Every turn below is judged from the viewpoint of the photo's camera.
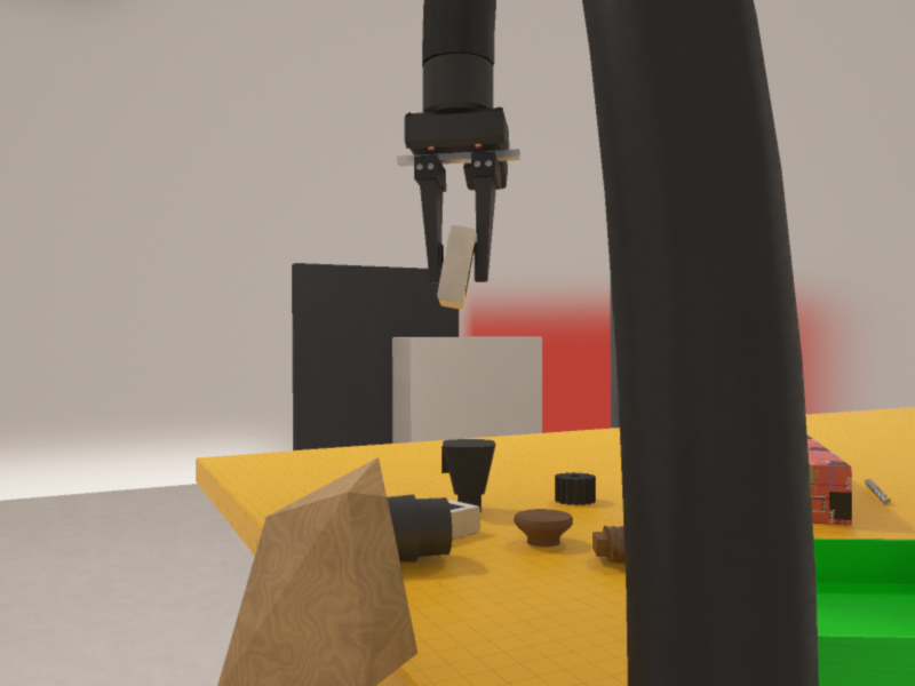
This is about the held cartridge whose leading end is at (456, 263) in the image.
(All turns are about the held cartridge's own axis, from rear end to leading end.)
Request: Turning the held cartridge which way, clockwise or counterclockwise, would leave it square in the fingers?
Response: counterclockwise
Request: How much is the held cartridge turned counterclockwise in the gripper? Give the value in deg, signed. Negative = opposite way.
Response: -11
